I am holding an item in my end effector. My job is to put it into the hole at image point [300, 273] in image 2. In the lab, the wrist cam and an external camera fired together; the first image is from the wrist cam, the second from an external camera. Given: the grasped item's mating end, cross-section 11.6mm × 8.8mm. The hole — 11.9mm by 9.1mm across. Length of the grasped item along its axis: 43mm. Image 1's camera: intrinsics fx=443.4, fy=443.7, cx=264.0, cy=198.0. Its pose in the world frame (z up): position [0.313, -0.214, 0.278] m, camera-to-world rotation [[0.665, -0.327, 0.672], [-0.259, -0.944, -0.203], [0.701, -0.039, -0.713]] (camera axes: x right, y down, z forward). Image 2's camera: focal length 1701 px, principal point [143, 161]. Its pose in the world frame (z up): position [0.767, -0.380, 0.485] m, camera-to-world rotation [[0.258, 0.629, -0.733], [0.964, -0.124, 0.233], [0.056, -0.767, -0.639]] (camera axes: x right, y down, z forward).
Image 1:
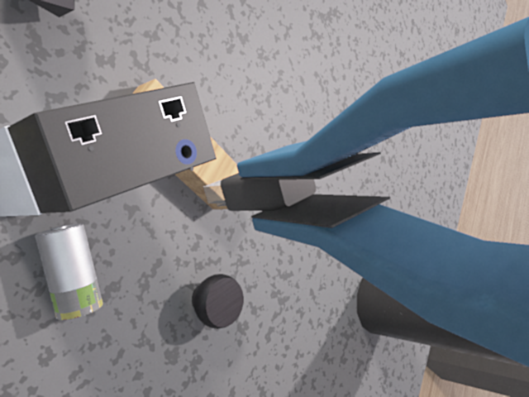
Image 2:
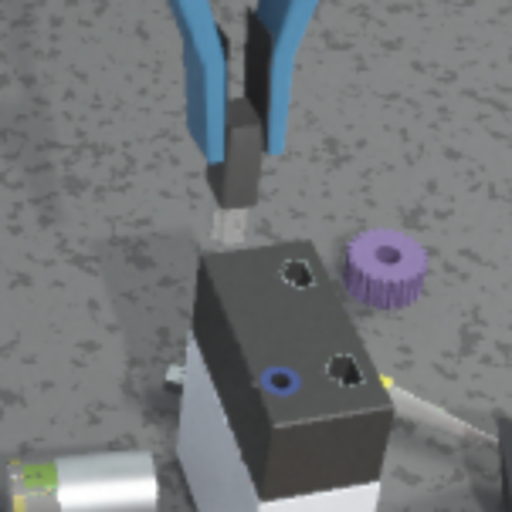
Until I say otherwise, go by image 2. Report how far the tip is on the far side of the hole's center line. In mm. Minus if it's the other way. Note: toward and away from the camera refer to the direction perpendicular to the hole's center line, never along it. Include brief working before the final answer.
Image 2: tip at [227, 232], hole at [300, 273]
Image 1: tip at [217, 190], hole at [83, 128]
Let g be the gap along the axis, d the offset away from image 2's camera, and s the offset to the right in image 2
s ≈ -24.3 mm
In image 2 it looks 8.8 mm out along the axis: 0.73 g + 0.68 d + 0.02 s = 8.8
In image 1 it looks 34.3 mm out along the axis: 0.42 g - 0.79 d + 0.45 s = 34.3
Solving: g = 44.2 mm, d = -33.8 mm
Final answer: -33.8
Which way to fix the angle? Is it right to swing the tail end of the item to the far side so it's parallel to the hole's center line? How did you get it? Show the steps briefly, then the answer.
Tip at [227, 232]
30 mm back along its center line: [235, 150]
If it were straight, that would be at [236, 155]
The difference has a component of 4.6 px to the far side
At about 2.19 px/mm, that's 4.6 / 2.19 = 2.1 mm
Its tail end leans asin(2.1 / 30) = 4° that way, so its tip points to the near side
Final answer: No
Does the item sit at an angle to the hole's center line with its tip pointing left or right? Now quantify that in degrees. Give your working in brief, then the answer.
Tip at [227, 232]
30 mm back along its center line: [235, 150]
If it were straight, that would be at [236, 155]
The difference has a component of 1.9 px left
At about 3.49 px/mm, that's 1.9 / 3.49 = 0.5 mm
Its tail end leans asin(0.5 / 30) = 1° that way, so its tip points right
Final answer: Right, 1°
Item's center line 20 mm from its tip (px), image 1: [250, 188]
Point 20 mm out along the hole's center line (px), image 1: [106, 119]
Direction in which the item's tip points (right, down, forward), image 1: [-0.65, 0.03, 0.76]
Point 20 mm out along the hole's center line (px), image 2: [307, 228]
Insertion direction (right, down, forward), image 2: [-0.06, 0.77, 0.64]
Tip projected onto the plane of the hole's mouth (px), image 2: [214, 335]
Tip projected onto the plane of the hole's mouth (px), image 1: [156, 195]
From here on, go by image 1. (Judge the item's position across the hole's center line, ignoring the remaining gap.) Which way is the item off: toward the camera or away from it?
Away from the camera, 24.9 mm.
